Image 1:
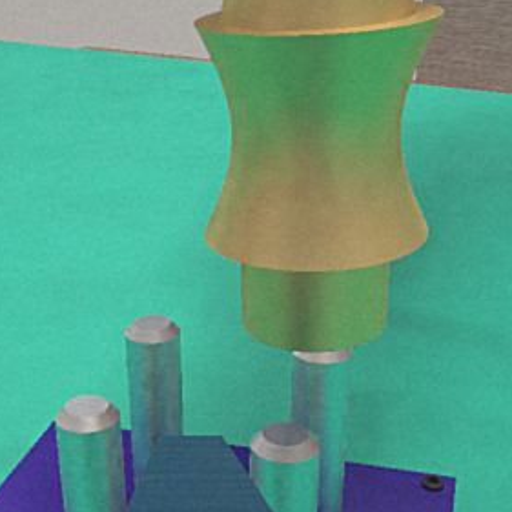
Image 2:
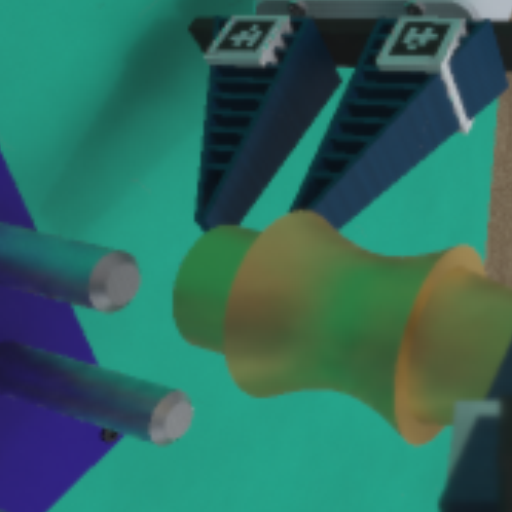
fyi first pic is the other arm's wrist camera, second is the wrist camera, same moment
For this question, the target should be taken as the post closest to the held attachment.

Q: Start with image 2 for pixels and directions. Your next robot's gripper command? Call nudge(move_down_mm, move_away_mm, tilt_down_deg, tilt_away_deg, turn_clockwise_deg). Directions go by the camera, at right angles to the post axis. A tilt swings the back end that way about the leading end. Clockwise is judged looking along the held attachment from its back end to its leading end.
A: nudge(3.7, 2.1, -1, -1, 0)
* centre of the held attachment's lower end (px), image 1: [313, 320]
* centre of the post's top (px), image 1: [285, 433]
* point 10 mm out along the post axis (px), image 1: [287, 381]
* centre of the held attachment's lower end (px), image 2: [217, 285]
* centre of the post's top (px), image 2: [123, 284]
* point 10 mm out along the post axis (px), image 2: [165, 294]
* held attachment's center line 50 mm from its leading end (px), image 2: [474, 352]
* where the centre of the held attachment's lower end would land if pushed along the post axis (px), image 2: [121, 262]
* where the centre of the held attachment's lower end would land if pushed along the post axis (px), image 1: [307, 440]
